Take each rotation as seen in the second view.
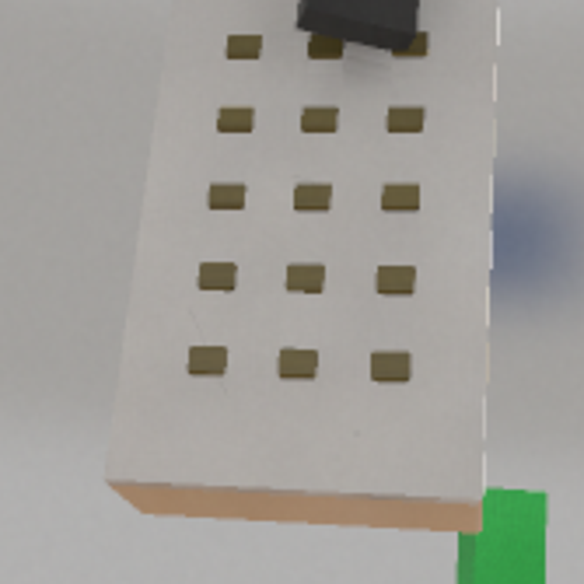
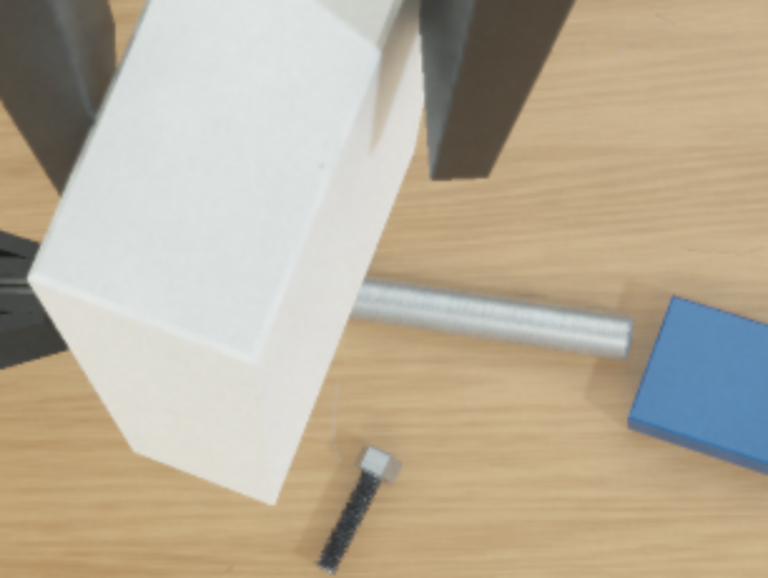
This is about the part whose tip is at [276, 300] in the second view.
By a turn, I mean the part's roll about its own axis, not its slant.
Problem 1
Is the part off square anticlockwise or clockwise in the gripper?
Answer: clockwise
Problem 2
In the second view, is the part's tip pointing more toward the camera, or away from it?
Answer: away
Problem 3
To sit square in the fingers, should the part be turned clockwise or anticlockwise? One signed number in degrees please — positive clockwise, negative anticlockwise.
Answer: -24
